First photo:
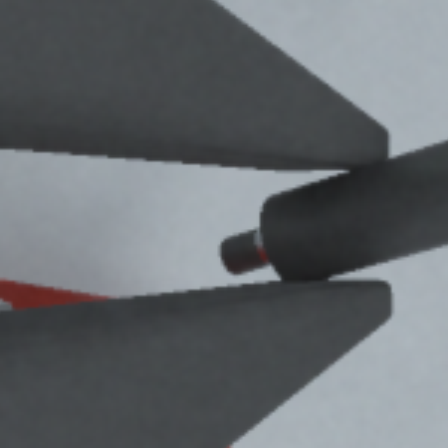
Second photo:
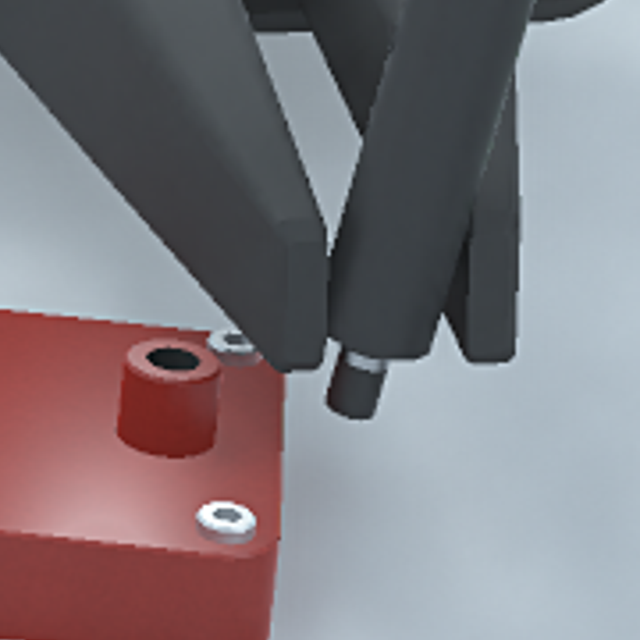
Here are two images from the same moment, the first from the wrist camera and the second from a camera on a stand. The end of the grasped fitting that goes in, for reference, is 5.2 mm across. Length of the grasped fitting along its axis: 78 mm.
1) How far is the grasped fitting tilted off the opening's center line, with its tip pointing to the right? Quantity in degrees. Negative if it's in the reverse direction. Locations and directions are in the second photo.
-9
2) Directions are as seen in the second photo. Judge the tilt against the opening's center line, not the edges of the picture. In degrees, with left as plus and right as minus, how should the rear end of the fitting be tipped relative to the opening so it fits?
+9°
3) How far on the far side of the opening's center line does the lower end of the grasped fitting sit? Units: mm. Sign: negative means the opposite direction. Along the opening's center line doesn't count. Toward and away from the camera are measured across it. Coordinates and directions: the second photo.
-8.8
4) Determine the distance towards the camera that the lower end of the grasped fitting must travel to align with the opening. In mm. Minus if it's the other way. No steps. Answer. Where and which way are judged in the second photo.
-8.8
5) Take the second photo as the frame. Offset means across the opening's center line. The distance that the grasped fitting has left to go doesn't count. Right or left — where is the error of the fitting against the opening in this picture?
Right
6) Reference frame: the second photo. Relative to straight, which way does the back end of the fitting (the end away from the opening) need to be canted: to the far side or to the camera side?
Camera side
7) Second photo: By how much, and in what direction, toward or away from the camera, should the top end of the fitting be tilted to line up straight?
2° toward the camera
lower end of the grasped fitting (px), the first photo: (231, 256)
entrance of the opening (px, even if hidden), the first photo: (177, 393)
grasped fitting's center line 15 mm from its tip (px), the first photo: (330, 227)
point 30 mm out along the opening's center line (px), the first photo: (410, 382)
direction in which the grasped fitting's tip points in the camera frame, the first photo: [-0.91, 0.25, 0.33]
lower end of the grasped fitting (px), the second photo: (349, 408)
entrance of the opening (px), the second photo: (173, 359)
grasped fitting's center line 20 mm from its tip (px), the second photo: (402, 228)
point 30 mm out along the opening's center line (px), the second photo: (201, 87)
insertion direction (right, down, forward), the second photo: [-0.07, 0.94, 0.32]
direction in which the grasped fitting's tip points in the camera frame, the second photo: [-0.23, 0.93, 0.30]
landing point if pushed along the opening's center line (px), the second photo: (348, 418)
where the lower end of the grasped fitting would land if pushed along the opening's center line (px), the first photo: (223, 257)
